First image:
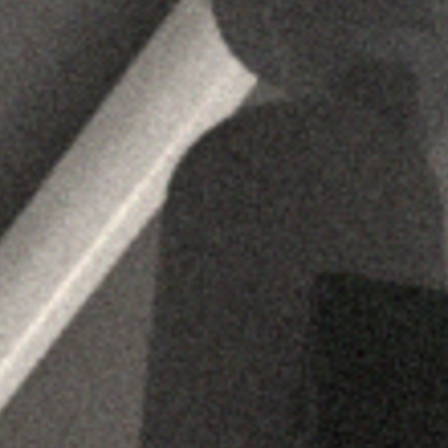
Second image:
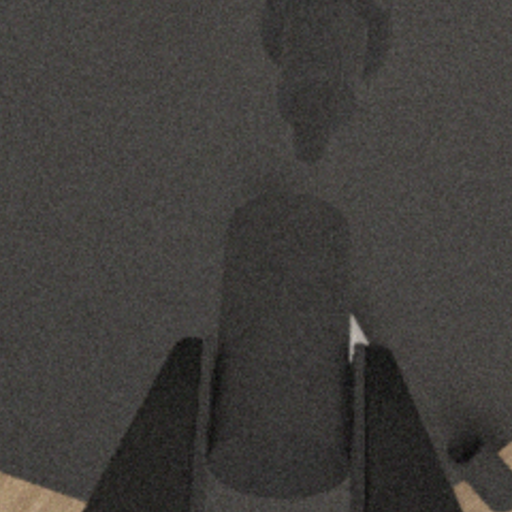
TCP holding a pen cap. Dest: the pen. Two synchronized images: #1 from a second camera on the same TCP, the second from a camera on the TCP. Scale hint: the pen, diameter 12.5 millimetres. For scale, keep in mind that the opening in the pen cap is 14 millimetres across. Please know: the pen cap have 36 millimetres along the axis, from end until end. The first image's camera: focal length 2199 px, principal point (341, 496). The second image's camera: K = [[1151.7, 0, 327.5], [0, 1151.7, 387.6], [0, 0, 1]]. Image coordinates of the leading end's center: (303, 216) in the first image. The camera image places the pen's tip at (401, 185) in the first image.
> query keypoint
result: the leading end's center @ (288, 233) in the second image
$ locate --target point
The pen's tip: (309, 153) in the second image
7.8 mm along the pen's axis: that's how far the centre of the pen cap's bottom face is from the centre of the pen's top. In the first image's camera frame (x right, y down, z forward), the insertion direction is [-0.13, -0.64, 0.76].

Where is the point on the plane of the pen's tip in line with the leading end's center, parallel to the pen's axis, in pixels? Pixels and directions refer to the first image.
(289, 149)
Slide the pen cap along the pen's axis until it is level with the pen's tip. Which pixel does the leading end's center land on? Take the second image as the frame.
(294, 195)
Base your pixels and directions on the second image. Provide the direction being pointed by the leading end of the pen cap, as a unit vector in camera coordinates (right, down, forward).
[0.01, -0.85, 0.53]
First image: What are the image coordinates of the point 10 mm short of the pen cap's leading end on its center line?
(301, 319)
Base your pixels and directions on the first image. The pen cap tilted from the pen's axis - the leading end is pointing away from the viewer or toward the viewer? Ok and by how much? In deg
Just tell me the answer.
Toward, 1.2°
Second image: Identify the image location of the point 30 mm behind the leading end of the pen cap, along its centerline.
(280, 424)
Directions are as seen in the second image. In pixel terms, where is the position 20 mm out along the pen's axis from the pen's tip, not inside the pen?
(294, 257)
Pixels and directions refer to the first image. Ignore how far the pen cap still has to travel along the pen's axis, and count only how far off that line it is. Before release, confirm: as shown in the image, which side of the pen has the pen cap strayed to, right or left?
Left
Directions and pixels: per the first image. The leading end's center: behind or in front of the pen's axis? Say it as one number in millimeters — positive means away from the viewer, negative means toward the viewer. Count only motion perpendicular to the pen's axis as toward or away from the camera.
-5
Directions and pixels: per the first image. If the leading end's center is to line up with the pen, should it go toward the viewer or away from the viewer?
Away
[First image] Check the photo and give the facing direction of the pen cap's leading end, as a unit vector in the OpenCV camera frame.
[0.00, -0.68, 0.73]
